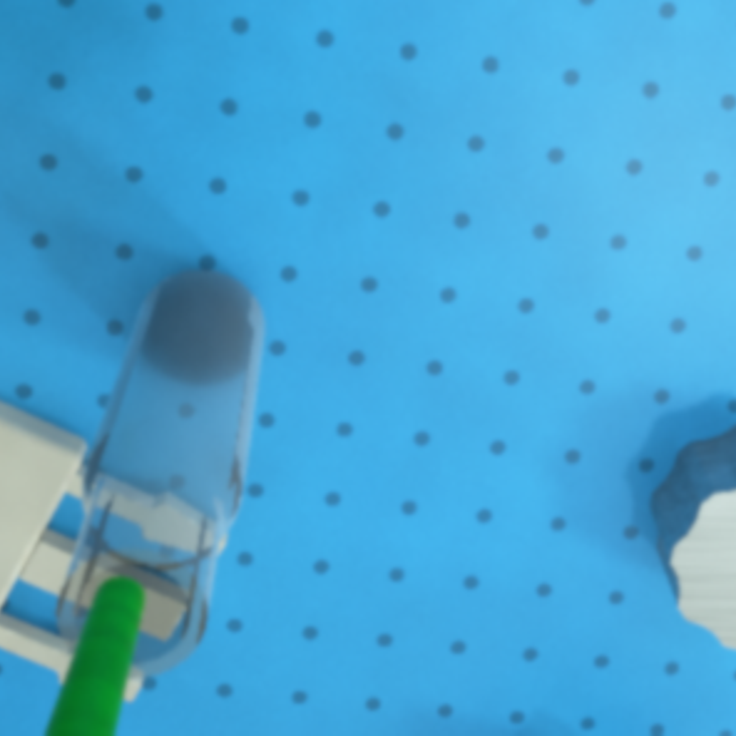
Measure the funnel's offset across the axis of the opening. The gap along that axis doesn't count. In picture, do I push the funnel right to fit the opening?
Yes

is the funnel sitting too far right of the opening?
no

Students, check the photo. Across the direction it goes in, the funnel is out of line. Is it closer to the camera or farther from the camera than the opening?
Closer

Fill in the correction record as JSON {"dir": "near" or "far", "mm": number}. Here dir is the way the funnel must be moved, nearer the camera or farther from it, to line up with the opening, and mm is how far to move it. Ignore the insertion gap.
{"dir": "far", "mm": 5.3}

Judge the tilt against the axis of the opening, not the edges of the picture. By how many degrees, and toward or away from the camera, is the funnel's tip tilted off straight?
2 degrees, toward the camera.

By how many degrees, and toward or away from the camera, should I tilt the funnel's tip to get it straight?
2 degrees, away from the camera.

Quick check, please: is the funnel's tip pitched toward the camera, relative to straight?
Yes
